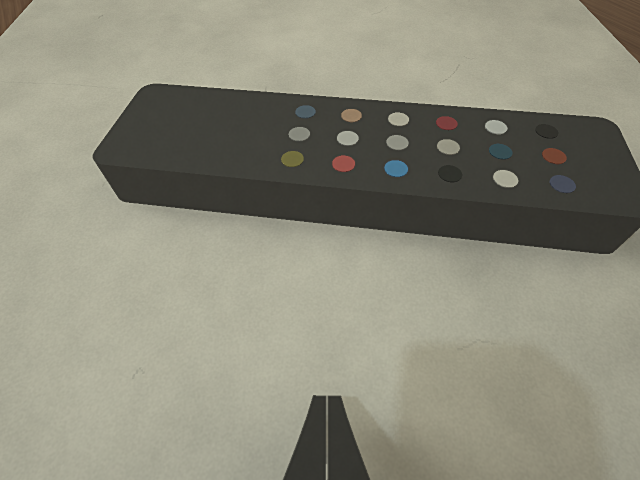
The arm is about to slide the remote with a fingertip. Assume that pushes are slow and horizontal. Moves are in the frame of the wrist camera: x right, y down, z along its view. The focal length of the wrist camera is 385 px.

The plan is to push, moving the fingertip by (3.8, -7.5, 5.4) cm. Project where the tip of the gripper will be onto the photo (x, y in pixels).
(431, 131)

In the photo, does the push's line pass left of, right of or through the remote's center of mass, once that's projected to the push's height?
Right of it

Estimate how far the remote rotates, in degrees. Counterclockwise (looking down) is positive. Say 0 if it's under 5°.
26

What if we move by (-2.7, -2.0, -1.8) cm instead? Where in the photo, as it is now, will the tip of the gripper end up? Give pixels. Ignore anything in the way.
(166, 336)

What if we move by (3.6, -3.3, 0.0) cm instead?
(494, 256)
